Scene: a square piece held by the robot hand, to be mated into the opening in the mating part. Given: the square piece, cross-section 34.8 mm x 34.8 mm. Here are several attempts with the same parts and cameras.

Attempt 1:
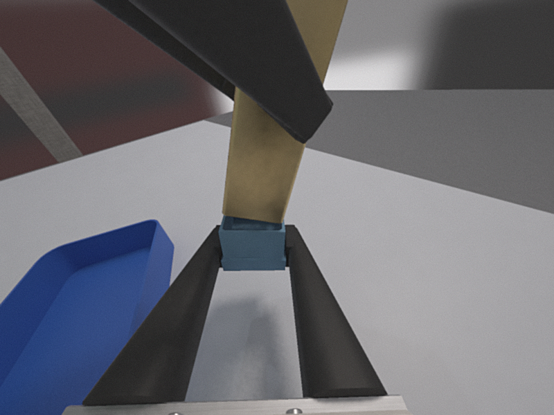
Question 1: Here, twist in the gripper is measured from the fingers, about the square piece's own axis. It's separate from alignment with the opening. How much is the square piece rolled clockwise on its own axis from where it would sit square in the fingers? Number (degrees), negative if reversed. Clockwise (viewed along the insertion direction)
25
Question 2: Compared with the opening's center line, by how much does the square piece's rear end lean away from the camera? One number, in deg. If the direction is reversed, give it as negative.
5
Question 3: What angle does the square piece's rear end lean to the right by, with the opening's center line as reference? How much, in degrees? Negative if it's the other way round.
12
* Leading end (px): x=253, y=205
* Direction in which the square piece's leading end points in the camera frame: [-0.22, 0.84, 0.49]

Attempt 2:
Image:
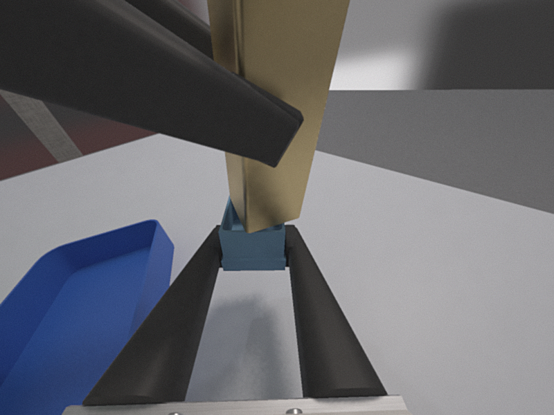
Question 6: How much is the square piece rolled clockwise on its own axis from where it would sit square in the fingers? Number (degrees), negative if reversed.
-22
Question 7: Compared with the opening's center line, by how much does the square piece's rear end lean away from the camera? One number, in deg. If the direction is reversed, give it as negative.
-8
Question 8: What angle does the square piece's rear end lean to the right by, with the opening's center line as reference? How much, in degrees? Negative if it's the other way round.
2
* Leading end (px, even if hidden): x=263, y=207
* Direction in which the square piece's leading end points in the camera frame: [-0.08, 0.71, 0.70]

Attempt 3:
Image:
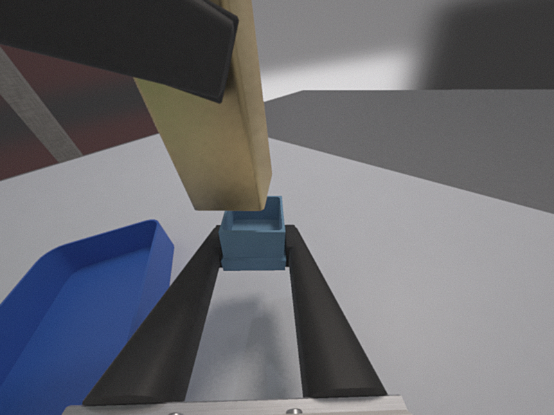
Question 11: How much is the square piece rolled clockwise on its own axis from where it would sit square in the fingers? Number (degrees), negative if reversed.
23
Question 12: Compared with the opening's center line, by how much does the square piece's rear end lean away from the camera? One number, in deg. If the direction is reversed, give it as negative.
-2
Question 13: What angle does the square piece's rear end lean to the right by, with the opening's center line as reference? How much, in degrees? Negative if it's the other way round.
-7
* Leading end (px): x=237, y=191
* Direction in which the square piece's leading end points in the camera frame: [0.09, 0.76, 0.64]

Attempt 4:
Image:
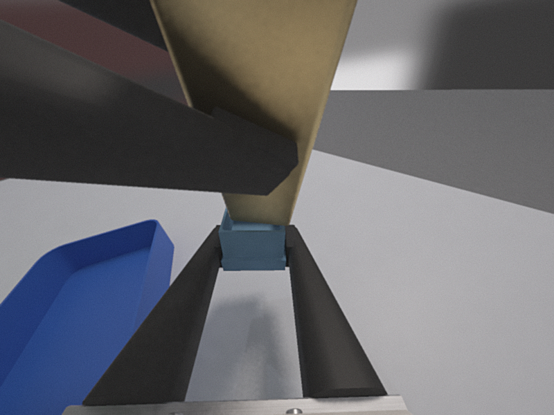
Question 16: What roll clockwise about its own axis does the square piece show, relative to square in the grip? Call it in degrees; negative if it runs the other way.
6
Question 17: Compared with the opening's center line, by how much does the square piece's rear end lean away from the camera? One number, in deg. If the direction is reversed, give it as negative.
-26
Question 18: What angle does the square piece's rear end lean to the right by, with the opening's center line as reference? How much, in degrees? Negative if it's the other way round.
0
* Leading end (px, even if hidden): x=263, y=197
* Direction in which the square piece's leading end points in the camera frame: [-0.06, 0.45, 0.89]

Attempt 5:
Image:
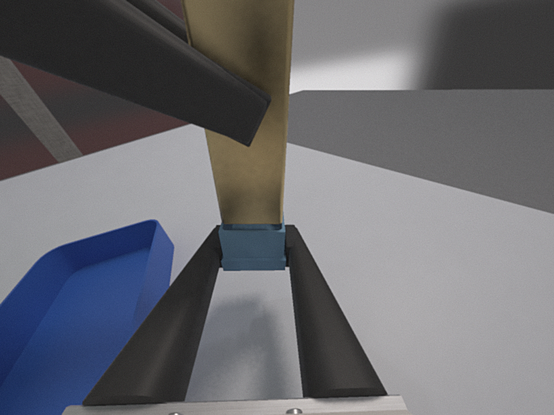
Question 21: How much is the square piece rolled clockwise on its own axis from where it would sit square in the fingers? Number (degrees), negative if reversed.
0
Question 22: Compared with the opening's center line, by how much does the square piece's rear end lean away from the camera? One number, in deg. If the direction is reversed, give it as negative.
0
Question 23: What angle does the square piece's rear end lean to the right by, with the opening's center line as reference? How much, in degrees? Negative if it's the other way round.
0
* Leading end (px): x=253, y=207
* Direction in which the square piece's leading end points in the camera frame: [-0.02, 0.80, 0.60]

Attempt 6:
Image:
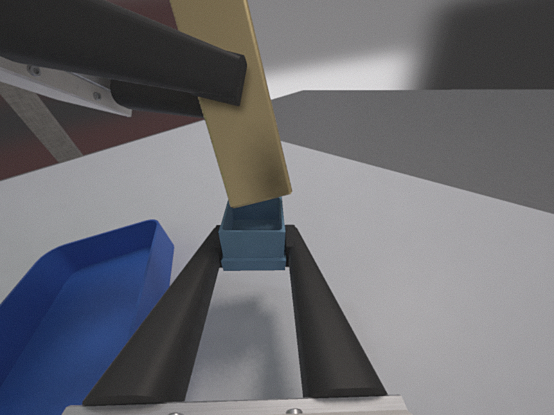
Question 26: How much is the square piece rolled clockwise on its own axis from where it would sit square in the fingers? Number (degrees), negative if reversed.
0
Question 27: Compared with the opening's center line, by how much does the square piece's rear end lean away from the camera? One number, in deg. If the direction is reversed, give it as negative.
28
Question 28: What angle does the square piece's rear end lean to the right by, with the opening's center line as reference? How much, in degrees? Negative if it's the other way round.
-13
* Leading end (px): x=264, y=197
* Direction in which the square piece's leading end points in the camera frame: [0.24, 0.96, 0.17]

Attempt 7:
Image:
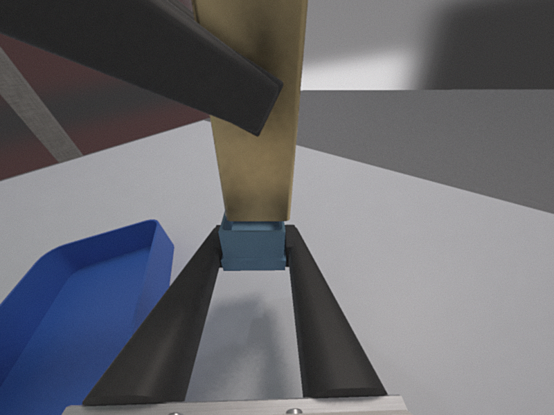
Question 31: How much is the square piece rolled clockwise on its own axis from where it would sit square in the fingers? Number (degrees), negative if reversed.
0
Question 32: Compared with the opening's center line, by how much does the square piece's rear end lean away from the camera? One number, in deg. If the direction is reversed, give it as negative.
1
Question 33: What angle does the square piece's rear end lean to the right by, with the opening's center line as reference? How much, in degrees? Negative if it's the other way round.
0
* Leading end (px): x=259, y=204
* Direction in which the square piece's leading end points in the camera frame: [-0.02, 0.81, 0.59]

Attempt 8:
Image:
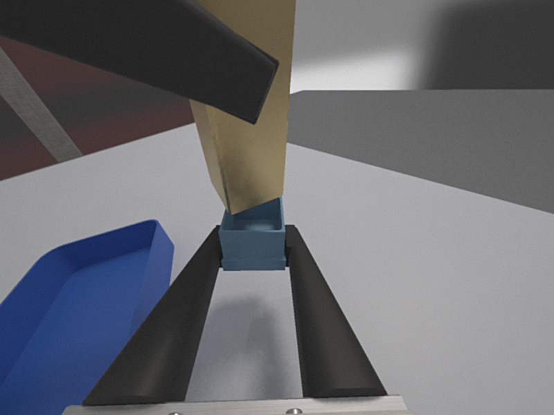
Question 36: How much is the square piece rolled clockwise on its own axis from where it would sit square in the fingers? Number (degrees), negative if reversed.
-14
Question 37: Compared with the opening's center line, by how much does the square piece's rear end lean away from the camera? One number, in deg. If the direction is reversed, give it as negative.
-9
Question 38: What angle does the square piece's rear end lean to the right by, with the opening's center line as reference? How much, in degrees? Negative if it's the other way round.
-1
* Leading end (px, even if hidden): x=246, y=188
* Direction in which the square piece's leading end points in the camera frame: [-0.03, 0.69, 0.72]
